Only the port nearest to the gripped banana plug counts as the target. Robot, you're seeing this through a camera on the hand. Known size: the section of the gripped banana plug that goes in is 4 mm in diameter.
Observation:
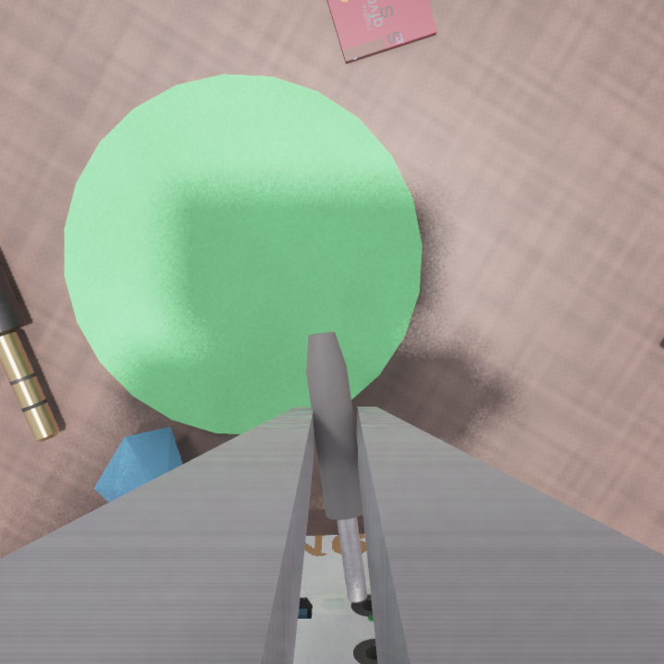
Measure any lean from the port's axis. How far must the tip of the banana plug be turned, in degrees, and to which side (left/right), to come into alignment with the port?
6 degrees, left
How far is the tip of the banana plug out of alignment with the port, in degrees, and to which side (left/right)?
6 degrees, right
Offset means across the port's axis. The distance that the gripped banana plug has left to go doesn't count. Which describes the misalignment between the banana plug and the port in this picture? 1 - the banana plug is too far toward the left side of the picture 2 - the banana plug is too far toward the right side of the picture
1
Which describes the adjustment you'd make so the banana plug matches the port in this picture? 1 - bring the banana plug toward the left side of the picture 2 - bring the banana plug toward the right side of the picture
2
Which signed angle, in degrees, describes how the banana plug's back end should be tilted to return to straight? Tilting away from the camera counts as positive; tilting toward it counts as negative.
-3°
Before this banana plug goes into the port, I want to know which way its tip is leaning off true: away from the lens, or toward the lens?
Toward the lens
